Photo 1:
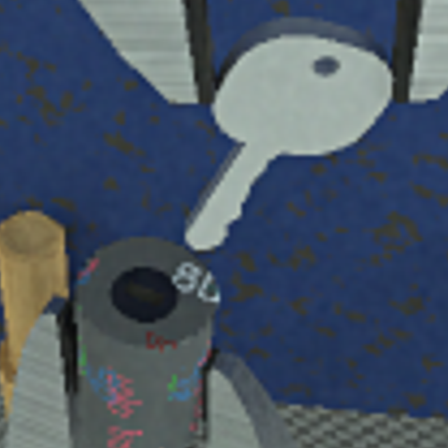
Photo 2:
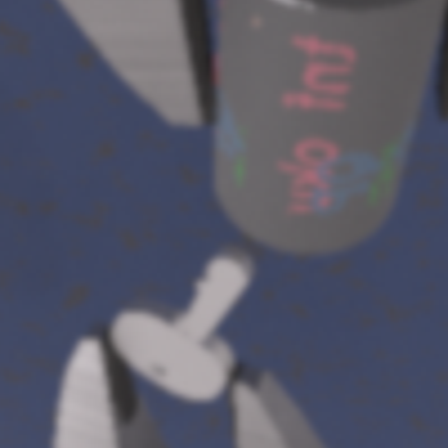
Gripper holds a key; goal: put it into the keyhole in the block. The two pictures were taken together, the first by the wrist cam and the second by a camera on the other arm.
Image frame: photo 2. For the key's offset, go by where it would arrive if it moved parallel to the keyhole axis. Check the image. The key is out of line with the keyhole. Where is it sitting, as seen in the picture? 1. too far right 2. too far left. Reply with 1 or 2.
2
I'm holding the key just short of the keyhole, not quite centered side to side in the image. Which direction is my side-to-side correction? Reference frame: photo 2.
Rightward.
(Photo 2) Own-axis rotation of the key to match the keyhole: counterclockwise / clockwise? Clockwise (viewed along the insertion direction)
Clockwise
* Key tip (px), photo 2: [237, 256]
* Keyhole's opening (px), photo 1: [144, 294]
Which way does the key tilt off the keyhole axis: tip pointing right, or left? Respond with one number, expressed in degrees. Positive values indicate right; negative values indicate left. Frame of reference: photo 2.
+16.7
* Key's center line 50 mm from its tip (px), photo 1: [324, 57]
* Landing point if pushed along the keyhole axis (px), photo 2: [242, 182]
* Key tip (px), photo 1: [198, 243]
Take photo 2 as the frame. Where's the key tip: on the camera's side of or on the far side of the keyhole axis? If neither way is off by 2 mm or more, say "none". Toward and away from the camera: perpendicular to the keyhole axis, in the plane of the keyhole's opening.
none
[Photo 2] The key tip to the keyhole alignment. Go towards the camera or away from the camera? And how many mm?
Away, 1 mm
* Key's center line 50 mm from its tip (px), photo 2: [162, 363]
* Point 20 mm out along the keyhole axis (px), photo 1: [148, 229]
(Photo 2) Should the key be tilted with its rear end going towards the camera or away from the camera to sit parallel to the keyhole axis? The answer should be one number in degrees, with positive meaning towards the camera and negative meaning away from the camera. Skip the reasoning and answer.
+1.1
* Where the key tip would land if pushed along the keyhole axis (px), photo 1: [189, 312]
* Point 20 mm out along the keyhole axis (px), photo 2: [295, 252]
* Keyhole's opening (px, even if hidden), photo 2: [305, 184]
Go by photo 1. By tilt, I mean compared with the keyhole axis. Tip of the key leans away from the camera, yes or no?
Yes
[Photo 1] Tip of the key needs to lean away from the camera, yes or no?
No
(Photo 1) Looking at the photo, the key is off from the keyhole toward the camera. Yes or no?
Yes
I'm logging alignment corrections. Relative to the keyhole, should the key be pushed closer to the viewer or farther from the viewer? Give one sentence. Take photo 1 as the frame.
It should be pushed farther from the viewer.
